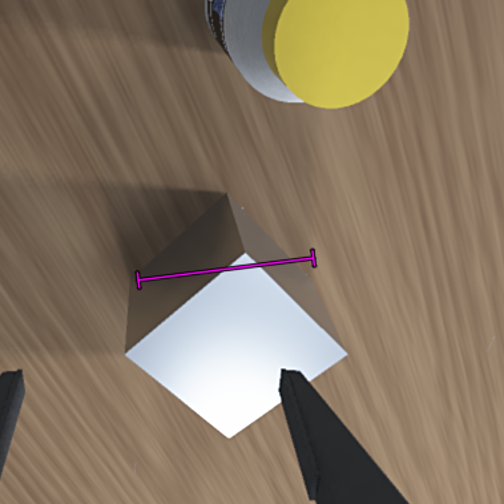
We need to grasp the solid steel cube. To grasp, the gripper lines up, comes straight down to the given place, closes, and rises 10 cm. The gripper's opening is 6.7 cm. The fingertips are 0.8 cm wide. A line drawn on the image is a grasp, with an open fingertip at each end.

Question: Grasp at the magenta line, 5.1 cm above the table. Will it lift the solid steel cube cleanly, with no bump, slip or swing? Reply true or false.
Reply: false
